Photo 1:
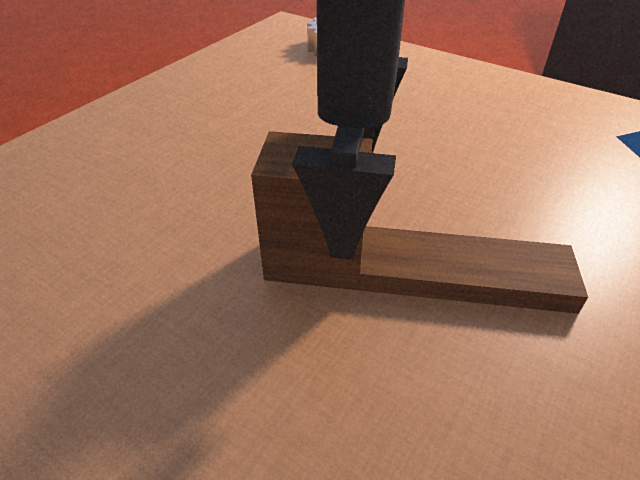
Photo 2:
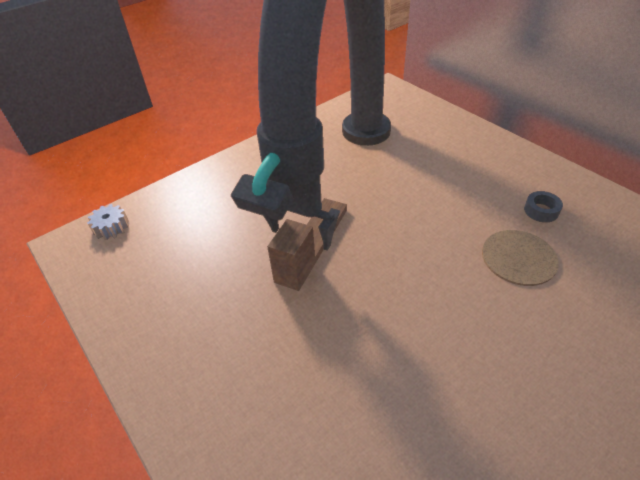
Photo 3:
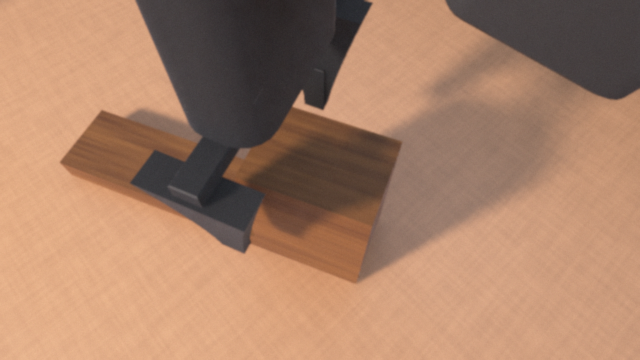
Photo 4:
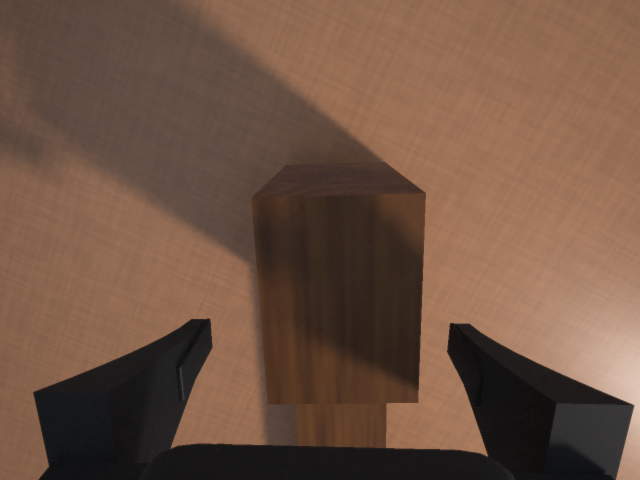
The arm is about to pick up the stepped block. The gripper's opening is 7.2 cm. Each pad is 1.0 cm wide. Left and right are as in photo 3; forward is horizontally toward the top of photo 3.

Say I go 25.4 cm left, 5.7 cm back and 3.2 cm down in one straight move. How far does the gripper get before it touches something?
All the way
